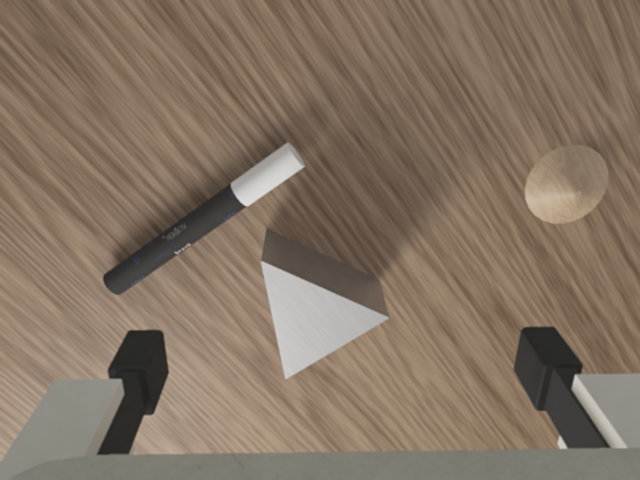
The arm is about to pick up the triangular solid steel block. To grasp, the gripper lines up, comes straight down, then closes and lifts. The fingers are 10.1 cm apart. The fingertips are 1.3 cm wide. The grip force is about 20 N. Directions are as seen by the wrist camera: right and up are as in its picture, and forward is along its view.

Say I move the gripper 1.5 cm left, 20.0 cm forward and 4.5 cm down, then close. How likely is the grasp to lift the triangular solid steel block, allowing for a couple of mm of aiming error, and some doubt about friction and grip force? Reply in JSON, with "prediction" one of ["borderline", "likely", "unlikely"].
{"prediction": "unlikely"}

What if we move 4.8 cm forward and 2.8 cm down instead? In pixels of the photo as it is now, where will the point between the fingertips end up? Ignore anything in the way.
[337, 399]

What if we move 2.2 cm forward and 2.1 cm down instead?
[340, 399]

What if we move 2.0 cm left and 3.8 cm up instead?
[274, 218]

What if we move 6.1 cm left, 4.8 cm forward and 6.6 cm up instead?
[176, 150]

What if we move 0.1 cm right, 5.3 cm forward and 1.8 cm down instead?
[339, 368]

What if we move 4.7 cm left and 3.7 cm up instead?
[181, 222]

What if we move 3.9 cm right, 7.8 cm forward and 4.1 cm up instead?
[425, 219]

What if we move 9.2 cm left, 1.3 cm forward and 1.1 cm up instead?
[46, 305]
